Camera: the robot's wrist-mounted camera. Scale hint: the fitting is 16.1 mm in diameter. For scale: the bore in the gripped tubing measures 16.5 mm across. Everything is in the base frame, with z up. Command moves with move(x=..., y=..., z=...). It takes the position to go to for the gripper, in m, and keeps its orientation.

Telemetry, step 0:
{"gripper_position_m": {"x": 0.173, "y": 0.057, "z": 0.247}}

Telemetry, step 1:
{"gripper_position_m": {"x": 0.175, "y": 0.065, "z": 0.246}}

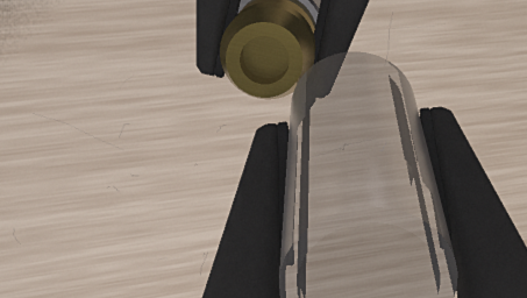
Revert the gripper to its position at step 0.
move(x=0.173, y=0.057, z=0.247)
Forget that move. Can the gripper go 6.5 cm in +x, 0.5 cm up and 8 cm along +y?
move(x=0.240, y=0.145, z=0.251)
